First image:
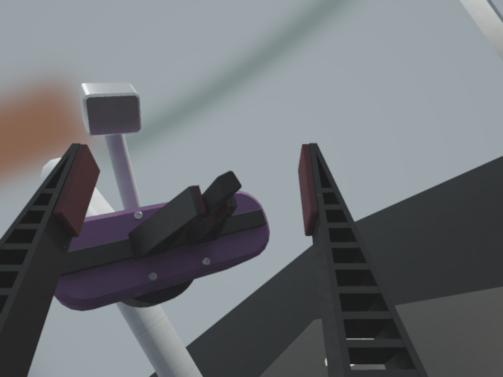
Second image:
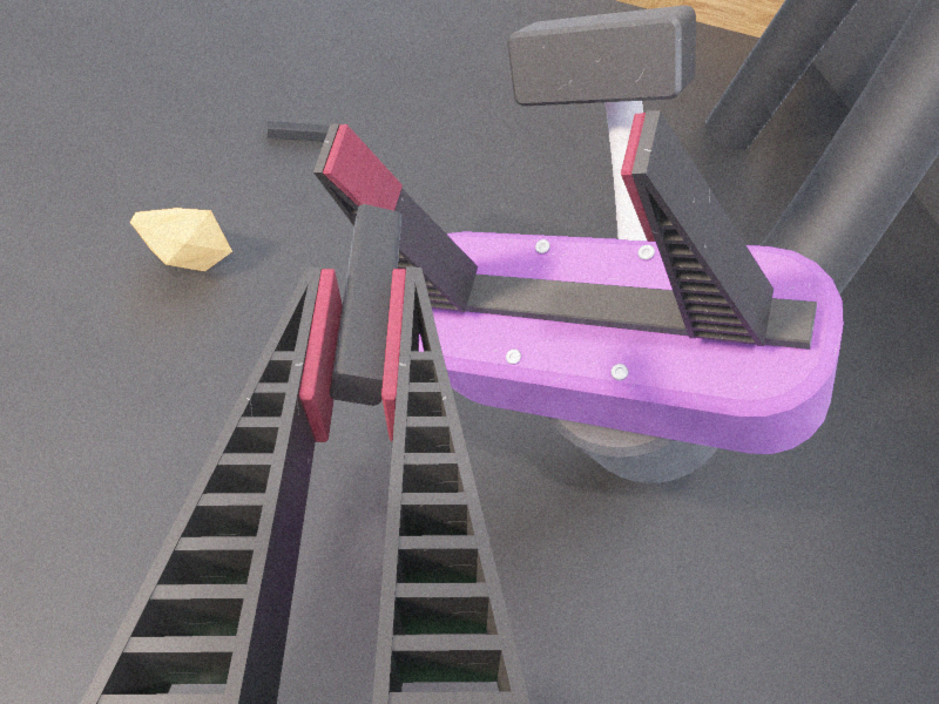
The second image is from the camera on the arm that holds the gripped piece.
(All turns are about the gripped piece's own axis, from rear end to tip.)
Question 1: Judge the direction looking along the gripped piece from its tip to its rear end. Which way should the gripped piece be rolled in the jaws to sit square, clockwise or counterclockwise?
Clockwise
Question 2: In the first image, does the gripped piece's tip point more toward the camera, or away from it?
Toward
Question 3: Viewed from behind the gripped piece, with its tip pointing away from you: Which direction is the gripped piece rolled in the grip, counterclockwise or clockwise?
Clockwise
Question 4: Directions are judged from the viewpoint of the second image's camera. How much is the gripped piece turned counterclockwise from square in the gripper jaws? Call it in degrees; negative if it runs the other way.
-17
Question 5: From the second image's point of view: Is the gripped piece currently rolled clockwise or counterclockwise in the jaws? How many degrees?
17 deg clockwise
